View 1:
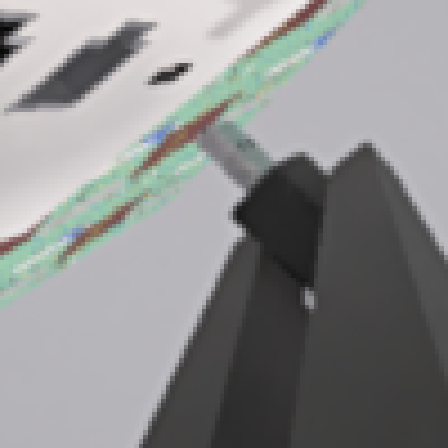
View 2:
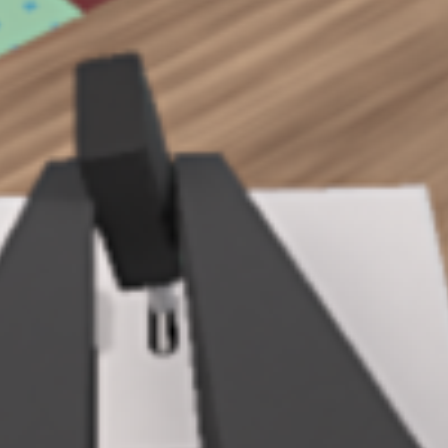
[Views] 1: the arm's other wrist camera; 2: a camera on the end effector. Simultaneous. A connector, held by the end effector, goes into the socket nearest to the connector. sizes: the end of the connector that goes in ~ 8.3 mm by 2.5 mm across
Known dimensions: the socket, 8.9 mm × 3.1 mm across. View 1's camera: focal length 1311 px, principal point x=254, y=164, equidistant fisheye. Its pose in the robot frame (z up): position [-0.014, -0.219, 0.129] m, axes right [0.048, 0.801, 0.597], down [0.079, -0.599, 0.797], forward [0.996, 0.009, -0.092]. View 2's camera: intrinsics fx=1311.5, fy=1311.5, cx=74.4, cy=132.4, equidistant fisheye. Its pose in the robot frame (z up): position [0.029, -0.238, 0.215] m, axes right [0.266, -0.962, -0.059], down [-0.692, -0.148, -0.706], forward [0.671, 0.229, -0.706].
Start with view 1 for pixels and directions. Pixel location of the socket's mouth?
x=170, y=73
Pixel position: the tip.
x=211, y=130
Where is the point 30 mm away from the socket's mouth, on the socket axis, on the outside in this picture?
x=362, y=330
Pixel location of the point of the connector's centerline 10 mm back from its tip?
x=289, y=203
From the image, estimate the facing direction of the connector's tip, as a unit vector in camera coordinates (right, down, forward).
[-0.73, -0.68, 0.11]
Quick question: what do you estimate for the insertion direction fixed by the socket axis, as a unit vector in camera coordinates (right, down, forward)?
[-0.60, -0.80, 0.09]
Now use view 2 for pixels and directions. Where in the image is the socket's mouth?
x=162, y=321
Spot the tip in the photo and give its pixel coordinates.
x=162, y=283
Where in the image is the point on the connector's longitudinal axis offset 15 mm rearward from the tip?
x=131, y=180
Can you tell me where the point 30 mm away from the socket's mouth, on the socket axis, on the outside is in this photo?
x=159, y=113
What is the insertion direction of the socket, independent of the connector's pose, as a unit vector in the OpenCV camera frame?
[0.06, 0.71, 0.71]
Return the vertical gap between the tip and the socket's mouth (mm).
6.7
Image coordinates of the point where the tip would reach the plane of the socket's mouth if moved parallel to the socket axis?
x=162, y=323
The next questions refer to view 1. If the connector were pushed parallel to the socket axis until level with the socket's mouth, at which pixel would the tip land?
x=169, y=73
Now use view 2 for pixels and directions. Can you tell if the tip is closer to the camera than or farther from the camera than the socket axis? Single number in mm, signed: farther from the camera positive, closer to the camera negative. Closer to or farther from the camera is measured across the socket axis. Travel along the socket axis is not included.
-0.2
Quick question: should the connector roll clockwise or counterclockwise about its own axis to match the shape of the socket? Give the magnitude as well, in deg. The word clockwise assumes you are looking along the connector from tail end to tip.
1.7° clockwise
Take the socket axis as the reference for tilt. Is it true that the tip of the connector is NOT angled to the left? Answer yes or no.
yes
